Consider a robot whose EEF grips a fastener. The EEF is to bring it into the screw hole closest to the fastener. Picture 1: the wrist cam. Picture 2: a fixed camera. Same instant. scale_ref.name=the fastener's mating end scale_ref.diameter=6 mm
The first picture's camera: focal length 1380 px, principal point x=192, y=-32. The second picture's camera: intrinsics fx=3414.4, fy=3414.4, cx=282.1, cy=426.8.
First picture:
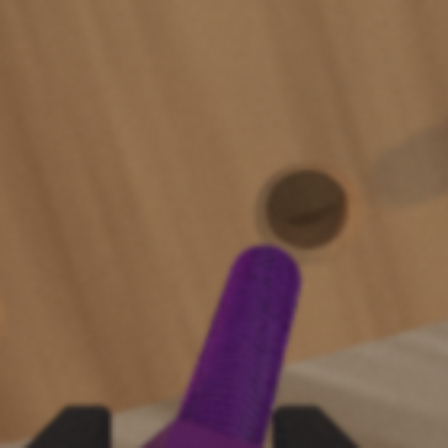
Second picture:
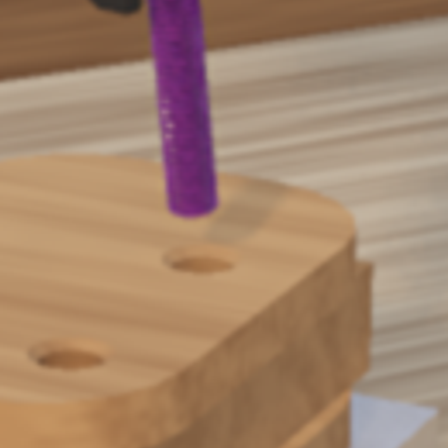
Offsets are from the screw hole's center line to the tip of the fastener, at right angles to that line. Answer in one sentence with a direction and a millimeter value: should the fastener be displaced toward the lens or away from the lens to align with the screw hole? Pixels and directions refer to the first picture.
It should be displaced 1.5 mm toward the lens.
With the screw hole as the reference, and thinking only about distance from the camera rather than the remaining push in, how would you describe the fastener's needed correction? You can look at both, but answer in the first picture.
Closer to the camera
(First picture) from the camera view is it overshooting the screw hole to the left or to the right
to the left
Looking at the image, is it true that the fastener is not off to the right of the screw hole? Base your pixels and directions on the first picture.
Yes
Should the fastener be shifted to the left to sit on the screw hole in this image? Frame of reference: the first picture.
No
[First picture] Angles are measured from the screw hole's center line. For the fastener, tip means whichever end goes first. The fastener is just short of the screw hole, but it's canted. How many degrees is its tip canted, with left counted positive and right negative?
-11°
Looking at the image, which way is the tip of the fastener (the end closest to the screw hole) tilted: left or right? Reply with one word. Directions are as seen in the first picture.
right
